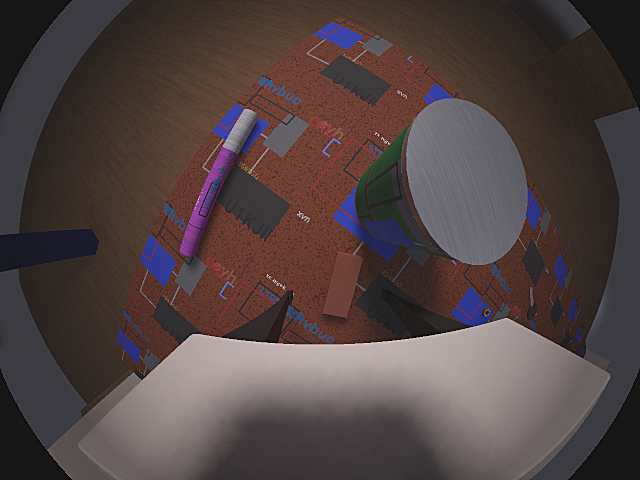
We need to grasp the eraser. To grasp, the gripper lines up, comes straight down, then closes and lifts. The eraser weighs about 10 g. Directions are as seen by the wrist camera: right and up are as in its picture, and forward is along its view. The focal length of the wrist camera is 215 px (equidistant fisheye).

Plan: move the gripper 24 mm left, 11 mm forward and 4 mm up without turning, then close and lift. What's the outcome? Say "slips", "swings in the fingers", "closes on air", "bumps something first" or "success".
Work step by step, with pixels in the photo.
Open fingertips: [266, 285] and [350, 286]
Their height above the table: 7 mm
Way in: a finger hits the eraser at [352, 283].
Answer: bumps something first

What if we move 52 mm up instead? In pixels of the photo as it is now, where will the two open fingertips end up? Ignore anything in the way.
[292, 227] and [382, 228]

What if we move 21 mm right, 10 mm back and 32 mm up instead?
[320, 255] and [411, 254]

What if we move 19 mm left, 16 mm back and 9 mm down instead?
[265, 310] and [362, 310]

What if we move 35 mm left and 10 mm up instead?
[250, 280] and [339, 282]
